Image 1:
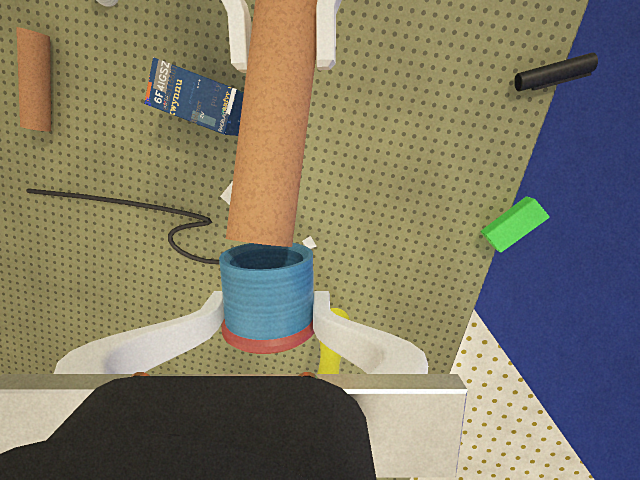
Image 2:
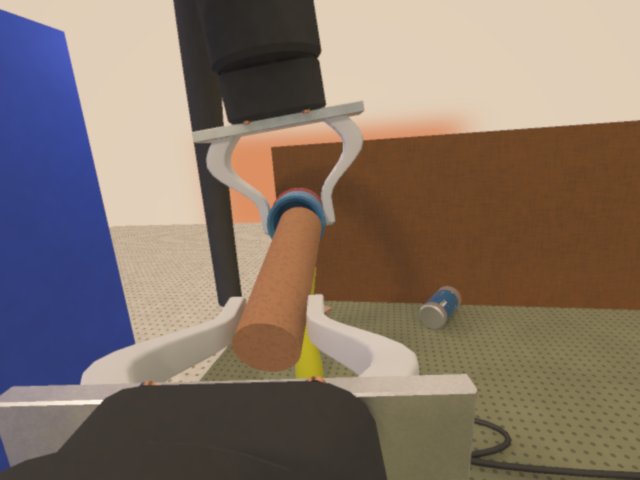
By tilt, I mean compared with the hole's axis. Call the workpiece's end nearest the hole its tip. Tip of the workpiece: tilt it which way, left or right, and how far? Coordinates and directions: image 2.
5° to the left
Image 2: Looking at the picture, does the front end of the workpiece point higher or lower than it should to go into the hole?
higher
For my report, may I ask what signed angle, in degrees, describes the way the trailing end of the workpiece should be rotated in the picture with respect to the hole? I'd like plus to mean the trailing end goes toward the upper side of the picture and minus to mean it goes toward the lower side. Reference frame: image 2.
+17°
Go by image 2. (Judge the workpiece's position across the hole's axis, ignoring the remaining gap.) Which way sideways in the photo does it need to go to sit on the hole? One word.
left
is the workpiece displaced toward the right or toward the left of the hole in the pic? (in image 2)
toward the right
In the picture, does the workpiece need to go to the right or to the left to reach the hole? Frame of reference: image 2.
It needs to go to the left.
